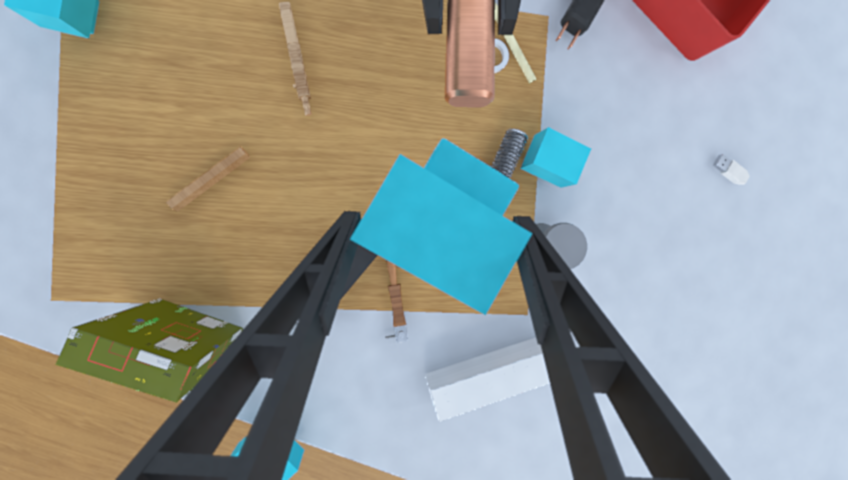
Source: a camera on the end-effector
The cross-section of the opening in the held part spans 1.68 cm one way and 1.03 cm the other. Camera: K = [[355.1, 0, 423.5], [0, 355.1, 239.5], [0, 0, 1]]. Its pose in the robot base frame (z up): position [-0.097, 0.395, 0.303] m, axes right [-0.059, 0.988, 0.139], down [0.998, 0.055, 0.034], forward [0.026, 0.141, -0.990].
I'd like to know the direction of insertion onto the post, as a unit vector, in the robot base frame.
[-0.99, 0.00, -0.16]

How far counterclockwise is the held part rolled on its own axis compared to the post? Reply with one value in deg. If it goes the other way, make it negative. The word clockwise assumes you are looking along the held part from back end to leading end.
-10.8

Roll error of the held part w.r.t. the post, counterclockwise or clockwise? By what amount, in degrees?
10.8 deg clockwise

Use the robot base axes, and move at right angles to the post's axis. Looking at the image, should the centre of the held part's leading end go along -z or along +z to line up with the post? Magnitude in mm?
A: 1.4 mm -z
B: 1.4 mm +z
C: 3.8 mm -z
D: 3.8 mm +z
C

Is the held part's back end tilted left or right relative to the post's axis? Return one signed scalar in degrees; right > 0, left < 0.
-28.4

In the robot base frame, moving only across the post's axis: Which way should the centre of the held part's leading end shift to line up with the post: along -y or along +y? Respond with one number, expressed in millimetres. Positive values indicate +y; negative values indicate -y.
-0.8

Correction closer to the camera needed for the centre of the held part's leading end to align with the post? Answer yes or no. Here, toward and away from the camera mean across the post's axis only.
No

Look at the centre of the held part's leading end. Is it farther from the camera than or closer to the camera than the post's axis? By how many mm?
3.5 mm closer

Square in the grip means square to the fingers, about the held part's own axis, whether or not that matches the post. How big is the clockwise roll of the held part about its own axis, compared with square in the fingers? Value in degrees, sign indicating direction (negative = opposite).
9.5

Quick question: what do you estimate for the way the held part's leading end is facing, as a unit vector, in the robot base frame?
[-0.89, 0.45, 0.02]

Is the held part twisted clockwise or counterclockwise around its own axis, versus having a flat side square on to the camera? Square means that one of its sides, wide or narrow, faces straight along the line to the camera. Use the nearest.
Clockwise

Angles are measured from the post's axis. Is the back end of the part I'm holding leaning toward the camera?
No.

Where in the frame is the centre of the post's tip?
(469, 101)

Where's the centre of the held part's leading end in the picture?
(473, 167)

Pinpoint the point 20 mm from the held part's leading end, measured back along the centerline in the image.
(441, 224)

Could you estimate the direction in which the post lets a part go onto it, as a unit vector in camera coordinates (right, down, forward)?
[0.04, -0.99, 0.14]

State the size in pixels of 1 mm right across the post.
3.1

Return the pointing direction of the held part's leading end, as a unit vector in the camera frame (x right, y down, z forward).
[0.50, -0.87, 0.02]

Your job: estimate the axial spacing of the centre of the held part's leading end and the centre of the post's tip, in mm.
23.3

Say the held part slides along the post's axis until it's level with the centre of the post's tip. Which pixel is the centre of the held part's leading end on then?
(475, 95)

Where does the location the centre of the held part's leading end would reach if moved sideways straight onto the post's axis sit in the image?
(467, 171)

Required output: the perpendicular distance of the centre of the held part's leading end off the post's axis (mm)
3.9
